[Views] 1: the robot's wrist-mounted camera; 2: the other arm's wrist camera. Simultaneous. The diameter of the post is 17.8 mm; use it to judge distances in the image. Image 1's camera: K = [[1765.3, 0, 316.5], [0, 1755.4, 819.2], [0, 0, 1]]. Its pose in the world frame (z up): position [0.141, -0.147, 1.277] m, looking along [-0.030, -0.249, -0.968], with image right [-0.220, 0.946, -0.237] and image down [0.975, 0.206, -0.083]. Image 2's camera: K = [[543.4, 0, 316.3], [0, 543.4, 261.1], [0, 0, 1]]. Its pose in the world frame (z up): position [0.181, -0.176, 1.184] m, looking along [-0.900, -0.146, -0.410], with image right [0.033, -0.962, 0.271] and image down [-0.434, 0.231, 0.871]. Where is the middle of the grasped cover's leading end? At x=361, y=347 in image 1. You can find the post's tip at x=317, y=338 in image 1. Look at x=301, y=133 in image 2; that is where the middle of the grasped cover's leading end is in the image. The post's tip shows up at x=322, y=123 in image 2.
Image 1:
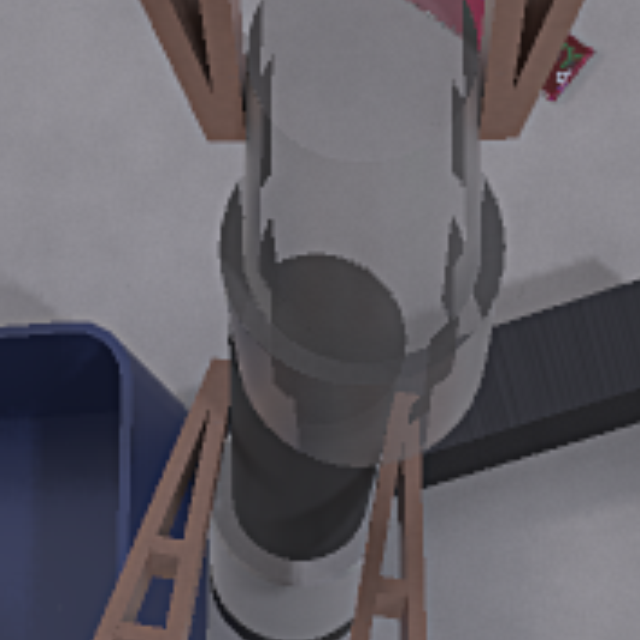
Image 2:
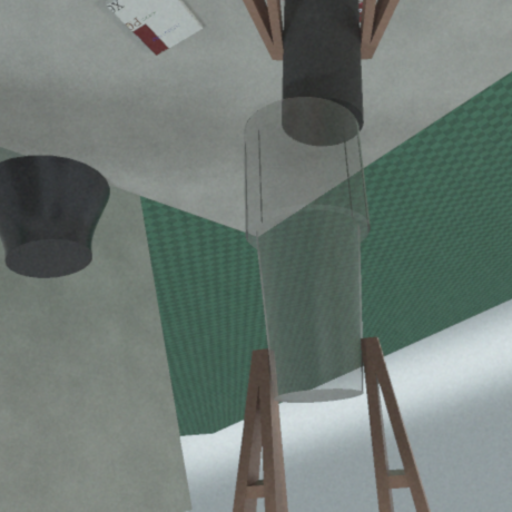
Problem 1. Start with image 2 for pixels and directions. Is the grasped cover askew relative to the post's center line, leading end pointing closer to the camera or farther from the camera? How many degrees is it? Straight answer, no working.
Farther, 1°
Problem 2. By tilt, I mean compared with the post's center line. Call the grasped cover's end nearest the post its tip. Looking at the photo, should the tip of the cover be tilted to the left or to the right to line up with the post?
To the right.
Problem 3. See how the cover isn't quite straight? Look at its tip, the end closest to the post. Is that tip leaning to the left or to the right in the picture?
Left
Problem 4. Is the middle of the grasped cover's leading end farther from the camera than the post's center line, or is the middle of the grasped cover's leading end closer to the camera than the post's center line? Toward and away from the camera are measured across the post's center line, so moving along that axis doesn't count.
Closer
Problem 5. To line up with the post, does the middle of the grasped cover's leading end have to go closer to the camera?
No
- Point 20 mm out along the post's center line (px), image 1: x=327, y=253
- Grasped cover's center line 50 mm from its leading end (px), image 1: x=362, y=85
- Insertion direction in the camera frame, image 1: [-0.04, 0.11, 0.99]
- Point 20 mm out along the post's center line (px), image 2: x=323, y=206
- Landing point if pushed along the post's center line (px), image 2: x=301, y=119
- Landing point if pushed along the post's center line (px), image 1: x=359, y=361
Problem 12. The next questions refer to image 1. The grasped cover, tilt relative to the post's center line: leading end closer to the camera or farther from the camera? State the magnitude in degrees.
Farther, 1°
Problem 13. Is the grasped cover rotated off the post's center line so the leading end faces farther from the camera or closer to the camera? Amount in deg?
Farther, 1°
